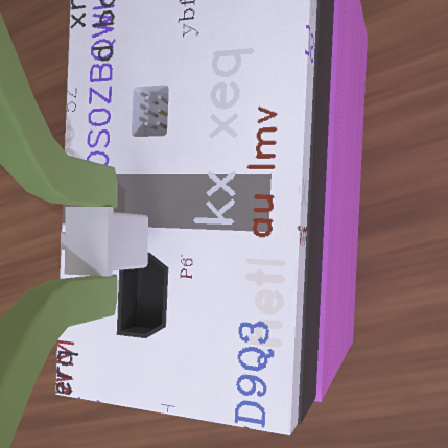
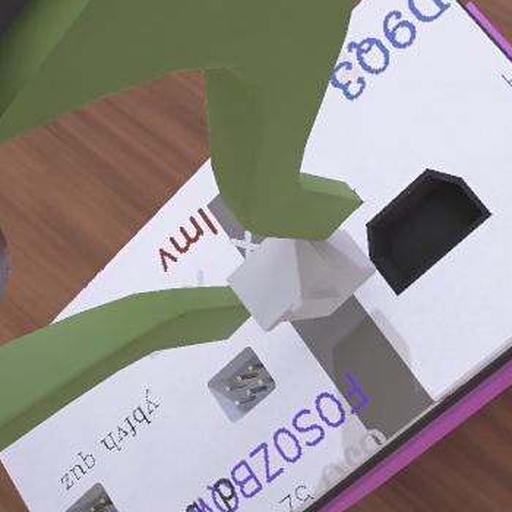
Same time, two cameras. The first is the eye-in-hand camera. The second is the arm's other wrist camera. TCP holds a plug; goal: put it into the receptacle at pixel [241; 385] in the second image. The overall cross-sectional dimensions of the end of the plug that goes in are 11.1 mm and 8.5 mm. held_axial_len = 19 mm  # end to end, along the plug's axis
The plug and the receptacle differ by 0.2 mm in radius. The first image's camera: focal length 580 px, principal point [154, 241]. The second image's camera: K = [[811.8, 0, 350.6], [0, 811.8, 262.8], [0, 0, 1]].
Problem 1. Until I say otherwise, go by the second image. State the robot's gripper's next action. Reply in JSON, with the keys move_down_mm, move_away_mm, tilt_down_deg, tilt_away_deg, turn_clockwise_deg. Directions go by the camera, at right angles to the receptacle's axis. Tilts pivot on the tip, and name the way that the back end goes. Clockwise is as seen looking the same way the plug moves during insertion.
{"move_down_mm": 15.2, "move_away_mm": 25.3, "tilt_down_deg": 0, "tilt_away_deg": 0, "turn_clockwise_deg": 1}
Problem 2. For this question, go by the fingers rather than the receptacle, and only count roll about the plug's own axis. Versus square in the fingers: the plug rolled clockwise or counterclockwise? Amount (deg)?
clockwise, 1°
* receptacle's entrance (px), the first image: [149, 111]
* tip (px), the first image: [130, 241]
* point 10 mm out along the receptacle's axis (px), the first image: [130, 101]
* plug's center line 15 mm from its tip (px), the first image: [95, 241]
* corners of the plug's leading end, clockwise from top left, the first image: [112, 215], [148, 215], [148, 267], [112, 266]
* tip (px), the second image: [335, 272]
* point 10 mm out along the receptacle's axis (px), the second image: [208, 393]
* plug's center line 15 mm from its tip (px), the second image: [289, 274]
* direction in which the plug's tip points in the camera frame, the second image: [0.40, 0.00, 0.92]
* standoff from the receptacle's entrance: 9.3 mm
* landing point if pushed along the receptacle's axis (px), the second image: [360, 272]
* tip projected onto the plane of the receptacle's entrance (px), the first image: [148, 241]
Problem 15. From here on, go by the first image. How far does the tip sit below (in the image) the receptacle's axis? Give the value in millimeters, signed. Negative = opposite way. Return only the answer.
+28.6
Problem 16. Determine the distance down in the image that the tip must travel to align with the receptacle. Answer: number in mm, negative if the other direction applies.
-28.6
